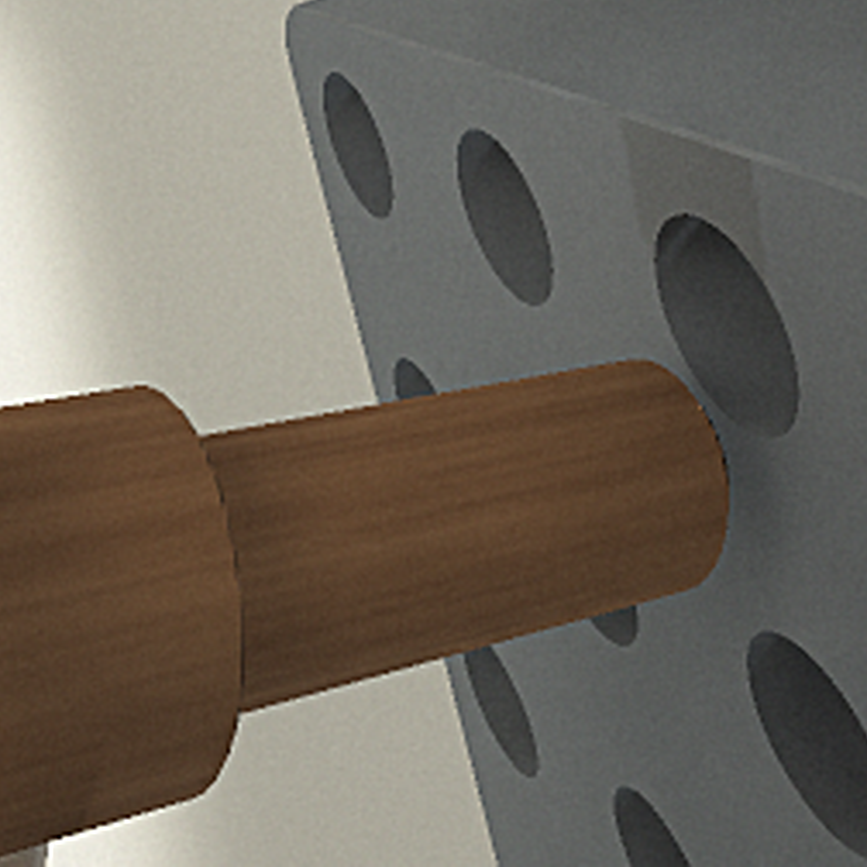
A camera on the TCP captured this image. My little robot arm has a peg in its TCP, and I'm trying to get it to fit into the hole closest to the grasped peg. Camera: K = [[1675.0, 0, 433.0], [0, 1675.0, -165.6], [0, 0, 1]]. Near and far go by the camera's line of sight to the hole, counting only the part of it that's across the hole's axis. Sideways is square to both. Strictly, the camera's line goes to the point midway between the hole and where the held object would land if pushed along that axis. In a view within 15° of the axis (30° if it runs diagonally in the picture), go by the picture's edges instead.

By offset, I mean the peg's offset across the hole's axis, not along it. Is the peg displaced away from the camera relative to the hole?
Yes
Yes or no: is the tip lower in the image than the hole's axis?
yes
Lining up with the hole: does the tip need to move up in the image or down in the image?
up
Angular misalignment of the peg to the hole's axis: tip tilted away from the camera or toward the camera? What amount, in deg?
away, 15°
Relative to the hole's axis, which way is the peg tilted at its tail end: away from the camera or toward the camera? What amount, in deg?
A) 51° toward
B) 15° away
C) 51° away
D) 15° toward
D
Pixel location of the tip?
x=671, y=469
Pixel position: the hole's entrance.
x=722, y=325
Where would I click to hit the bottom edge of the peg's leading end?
x=700, y=558
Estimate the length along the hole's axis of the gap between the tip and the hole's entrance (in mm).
6.3 mm
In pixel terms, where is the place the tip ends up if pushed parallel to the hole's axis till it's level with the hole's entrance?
x=731, y=438
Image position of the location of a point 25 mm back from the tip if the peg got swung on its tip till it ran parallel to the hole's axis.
x=410, y=604
